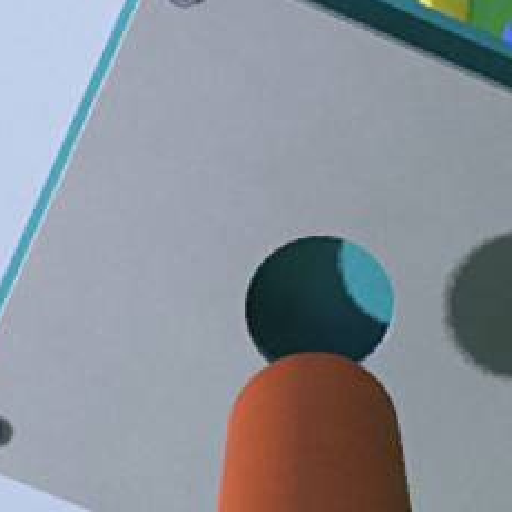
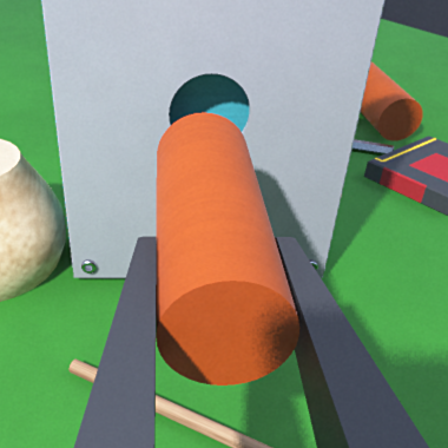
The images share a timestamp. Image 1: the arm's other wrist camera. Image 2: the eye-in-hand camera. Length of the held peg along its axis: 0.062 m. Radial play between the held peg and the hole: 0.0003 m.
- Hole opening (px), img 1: [319, 308]
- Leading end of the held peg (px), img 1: [313, 436]
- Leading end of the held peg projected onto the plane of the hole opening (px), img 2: [196, 115]
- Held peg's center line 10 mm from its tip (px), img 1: [313, 489]
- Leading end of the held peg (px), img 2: [202, 156]
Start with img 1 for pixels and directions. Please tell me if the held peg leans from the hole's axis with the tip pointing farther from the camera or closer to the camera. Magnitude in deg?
0.3 degrees farther
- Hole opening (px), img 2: [209, 114]
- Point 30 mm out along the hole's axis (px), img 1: [323, 433]
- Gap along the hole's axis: 25 mm
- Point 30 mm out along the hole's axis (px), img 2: [218, 164]
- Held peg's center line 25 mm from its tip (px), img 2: [209, 211]
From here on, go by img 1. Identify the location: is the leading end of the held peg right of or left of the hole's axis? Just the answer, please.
Left
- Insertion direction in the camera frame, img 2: [-0.01, -0.61, 0.80]
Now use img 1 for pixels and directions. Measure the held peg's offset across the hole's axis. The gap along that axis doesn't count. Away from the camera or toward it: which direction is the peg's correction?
Toward the camera.
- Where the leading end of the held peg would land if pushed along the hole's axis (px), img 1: [311, 330]
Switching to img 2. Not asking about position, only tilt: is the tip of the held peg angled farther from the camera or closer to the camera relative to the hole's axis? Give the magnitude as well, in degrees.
0.2 degrees farther
